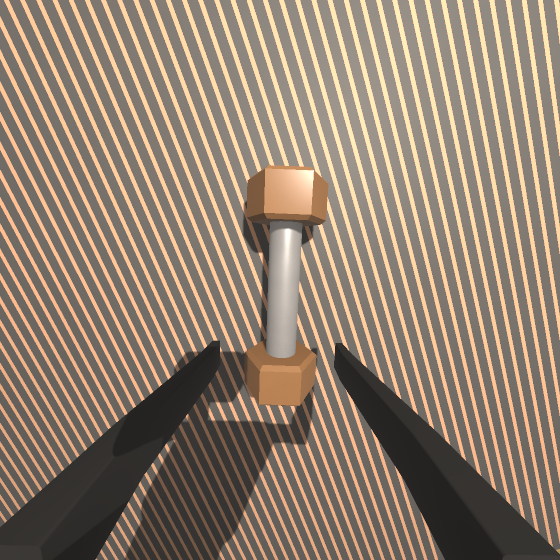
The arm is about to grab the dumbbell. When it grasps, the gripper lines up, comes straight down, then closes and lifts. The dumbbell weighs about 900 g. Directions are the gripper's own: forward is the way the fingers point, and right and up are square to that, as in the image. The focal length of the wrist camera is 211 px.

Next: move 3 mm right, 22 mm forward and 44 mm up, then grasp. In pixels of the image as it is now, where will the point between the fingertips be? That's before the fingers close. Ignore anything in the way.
[282, 287]

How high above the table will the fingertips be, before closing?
22 mm

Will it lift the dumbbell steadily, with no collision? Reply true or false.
true

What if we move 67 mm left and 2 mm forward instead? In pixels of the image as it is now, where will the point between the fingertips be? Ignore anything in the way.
[185, 350]

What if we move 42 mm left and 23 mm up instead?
[218, 322]
